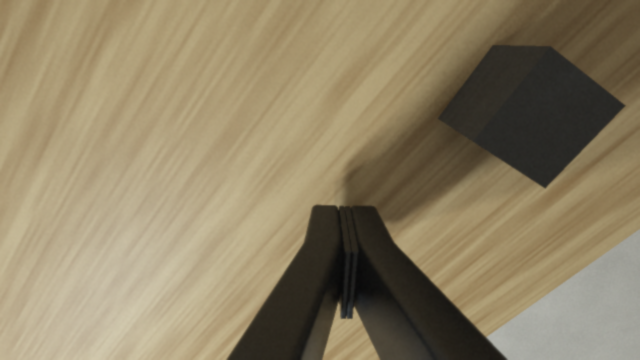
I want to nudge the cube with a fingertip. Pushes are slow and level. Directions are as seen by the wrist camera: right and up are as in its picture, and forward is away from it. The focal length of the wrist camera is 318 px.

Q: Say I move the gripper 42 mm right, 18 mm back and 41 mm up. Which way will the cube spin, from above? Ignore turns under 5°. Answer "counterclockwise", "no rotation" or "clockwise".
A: clockwise

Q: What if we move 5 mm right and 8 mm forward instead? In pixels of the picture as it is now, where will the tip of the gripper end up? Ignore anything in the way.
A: (353, 231)

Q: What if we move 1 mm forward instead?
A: (343, 234)
